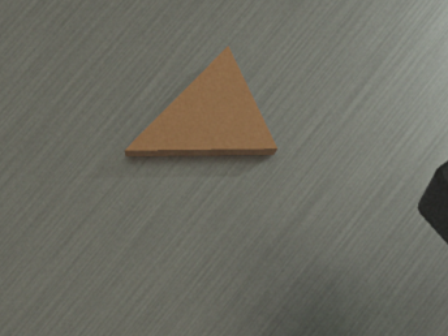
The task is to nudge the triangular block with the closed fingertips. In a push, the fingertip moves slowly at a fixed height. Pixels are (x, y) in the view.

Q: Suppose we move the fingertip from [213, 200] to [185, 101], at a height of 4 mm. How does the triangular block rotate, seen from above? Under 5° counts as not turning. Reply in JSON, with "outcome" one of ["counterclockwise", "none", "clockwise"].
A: {"outcome": "clockwise"}
